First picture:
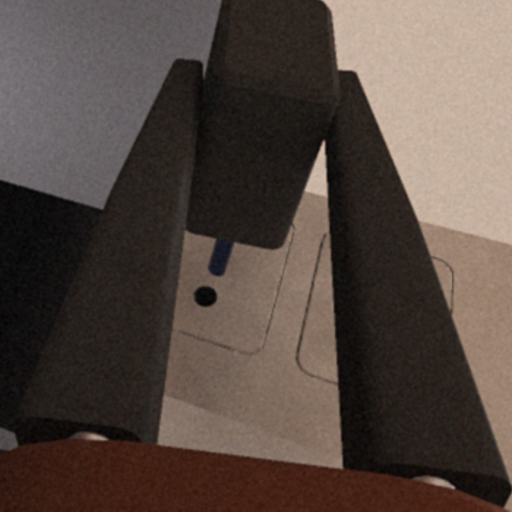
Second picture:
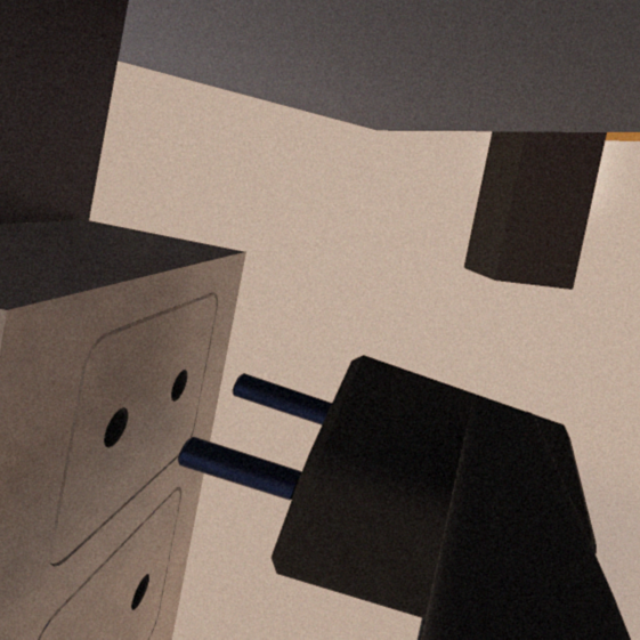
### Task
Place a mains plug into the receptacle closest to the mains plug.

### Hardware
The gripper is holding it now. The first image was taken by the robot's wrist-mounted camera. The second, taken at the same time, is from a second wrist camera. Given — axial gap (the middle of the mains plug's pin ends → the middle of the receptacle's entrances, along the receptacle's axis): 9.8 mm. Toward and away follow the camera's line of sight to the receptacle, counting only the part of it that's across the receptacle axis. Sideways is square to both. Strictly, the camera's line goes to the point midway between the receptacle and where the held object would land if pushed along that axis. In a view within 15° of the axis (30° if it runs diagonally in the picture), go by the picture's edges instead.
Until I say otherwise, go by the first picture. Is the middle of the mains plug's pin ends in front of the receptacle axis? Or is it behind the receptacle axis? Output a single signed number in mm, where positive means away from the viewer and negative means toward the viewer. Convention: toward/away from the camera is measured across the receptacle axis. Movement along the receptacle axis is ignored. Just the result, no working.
0.9
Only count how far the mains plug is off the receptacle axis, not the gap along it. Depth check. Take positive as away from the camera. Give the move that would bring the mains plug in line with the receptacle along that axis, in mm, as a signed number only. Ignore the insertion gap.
-0.9
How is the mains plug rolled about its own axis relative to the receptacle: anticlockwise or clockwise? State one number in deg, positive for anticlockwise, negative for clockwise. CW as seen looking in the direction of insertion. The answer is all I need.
13
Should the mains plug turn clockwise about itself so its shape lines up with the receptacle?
Yes
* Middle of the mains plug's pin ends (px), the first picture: x=219, y=235
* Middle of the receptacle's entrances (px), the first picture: x=216, y=264
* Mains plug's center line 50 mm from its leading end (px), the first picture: x=264, y=84
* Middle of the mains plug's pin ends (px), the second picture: x=212, y=413
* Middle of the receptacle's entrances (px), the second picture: x=151, y=404
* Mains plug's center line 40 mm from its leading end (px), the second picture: x=434, y=486
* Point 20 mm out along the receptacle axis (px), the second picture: x=271, y=426
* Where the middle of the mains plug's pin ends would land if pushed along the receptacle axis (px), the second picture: x=154, y=402
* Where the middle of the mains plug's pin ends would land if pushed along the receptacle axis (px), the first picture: x=218, y=261
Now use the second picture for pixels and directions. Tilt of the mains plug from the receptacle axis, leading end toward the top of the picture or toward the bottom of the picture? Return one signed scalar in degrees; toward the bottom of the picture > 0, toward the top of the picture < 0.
-7
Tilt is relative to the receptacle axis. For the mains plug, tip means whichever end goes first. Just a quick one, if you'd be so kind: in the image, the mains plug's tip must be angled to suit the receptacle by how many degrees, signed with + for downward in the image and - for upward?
+7°
